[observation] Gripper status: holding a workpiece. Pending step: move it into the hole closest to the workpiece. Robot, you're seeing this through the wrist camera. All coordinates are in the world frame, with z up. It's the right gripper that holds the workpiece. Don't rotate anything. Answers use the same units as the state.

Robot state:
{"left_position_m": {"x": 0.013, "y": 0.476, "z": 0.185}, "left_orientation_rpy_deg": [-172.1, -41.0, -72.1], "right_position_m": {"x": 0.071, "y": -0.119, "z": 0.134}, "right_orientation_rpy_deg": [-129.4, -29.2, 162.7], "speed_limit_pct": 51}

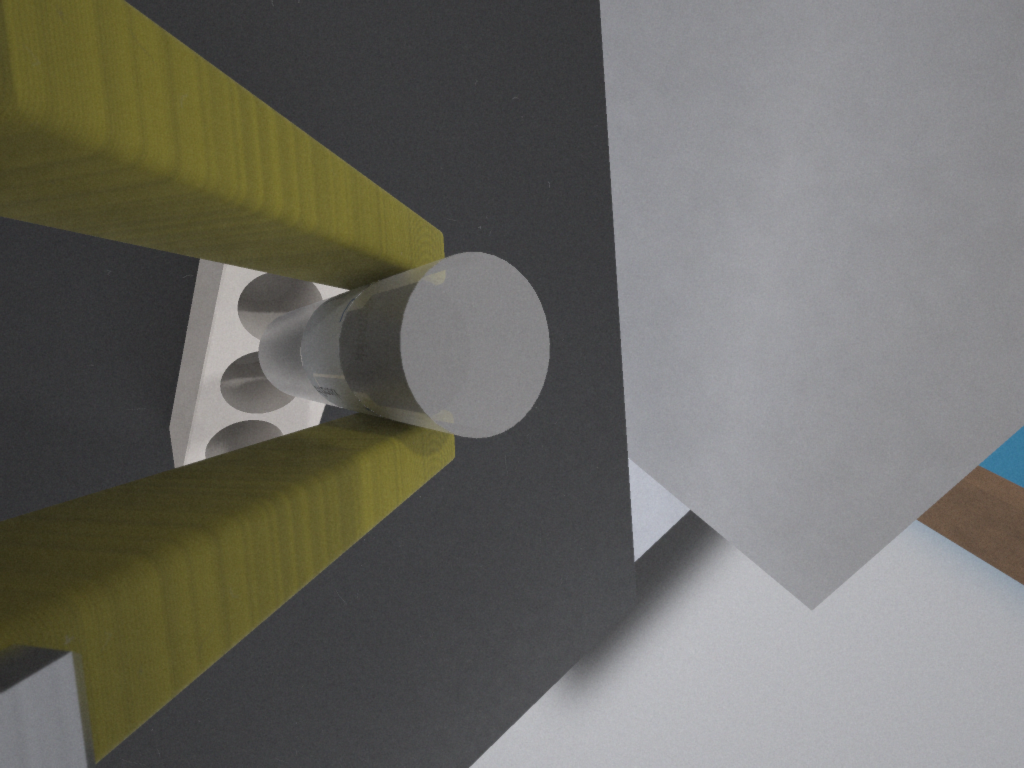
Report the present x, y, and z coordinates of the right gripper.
{"x": 0.071, "y": -0.119, "z": 0.134}
